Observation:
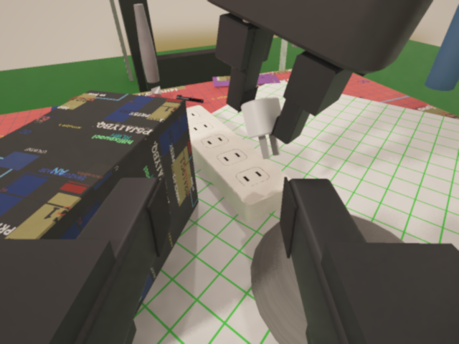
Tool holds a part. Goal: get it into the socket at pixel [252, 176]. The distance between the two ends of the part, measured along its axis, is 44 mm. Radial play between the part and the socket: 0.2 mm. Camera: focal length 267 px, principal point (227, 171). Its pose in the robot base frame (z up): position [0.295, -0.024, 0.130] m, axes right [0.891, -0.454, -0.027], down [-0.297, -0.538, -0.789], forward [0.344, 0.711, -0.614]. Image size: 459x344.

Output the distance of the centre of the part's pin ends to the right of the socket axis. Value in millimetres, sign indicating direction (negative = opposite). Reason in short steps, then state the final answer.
Tip at (272, 157), socket at (252, 176)
Gap along the axis ≈ 27.8 mm
Pushed straight in, it lands at (269, 184)
Its miss has a component of 17.5 px right
Scale that way ≈ 1.18 px/mm
Offset = 17.5 / 1.18 = 14.8 mm
Answer: 14.8
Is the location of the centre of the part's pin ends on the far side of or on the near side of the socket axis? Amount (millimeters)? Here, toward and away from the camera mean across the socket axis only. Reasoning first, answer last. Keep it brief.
Tip at (272, 157), socket at (252, 176)
Gap along the axis ≈ 27.8 mm
Pushed straight in, it lands at (269, 184)
Its miss has a component of 6.9 px to the near side
Scale that way ≈ 0.74 px/mm
Offset = 6.9 / 0.74 = 9.3 mm
Answer: 9.3 mm to the near side
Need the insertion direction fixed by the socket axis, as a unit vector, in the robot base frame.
[0.00, 0.00, -1.00]
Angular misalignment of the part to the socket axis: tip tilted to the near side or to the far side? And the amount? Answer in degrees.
30° to the near side
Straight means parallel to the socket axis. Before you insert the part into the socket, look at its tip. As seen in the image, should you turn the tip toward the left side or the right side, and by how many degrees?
The left side, 16 degrees
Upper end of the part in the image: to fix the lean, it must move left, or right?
right
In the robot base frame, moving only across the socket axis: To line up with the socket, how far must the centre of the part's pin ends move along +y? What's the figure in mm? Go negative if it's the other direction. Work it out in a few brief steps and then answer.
Move right ≈ -14.9 mm, along [0.82, -0.57, 0.00]
Move to the far side ≈ 9.3 mm, along [0.57, 0.82, 0.00]
y: -14.9 × -0.57 + 9.3 × 0.82 = 16.1 mm
Answer: 16.1
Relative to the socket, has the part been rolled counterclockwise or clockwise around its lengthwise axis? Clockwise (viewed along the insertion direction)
counterclockwise
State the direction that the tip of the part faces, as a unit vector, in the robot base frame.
[-0.05, -0.55, -0.83]
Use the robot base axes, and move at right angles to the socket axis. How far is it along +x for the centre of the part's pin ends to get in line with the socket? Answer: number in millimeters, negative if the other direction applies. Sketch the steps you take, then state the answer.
Move right ≈ -14.9 mm, along [0.82, -0.57, 0.00]
Move to the far side ≈ 9.3 mm, along [0.57, 0.82, 0.00]
x: -14.9 × 0.82 + 9.3 × 0.57 = -6.9 mm
Answer: -6.9
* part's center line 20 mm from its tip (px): (266, 131)
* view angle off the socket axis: 51°
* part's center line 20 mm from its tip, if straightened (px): (274, 134)
